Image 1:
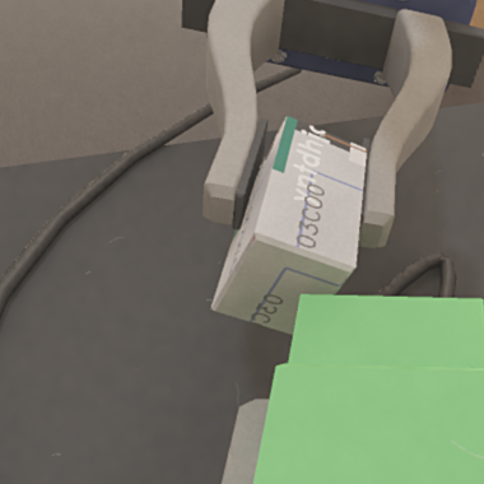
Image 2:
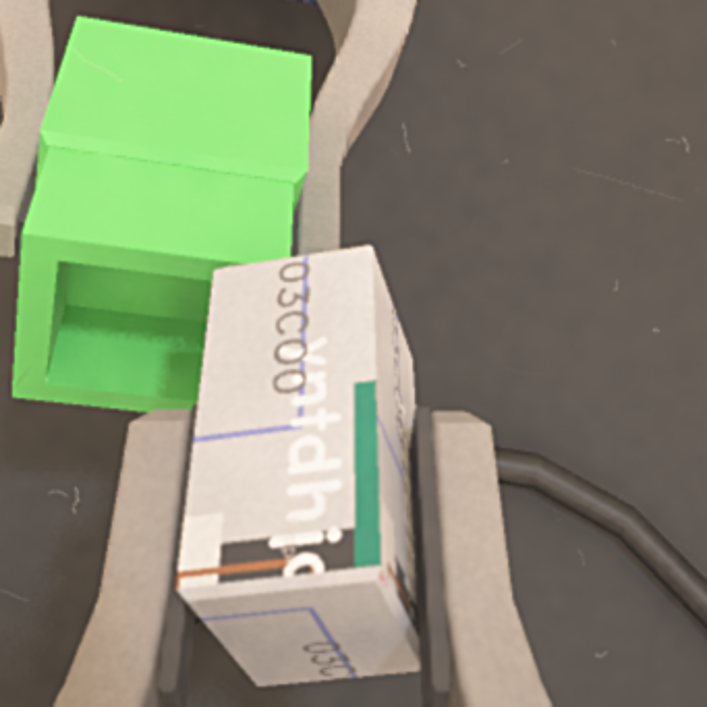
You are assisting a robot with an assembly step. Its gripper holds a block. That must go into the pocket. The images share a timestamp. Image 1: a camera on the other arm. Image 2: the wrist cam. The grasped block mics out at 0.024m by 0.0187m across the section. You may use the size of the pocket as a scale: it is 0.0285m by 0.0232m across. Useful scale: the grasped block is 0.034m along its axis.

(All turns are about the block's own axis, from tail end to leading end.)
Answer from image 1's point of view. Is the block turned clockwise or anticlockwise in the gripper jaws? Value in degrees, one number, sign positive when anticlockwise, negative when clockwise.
-15
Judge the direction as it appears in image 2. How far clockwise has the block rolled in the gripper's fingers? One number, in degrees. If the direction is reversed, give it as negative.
-15
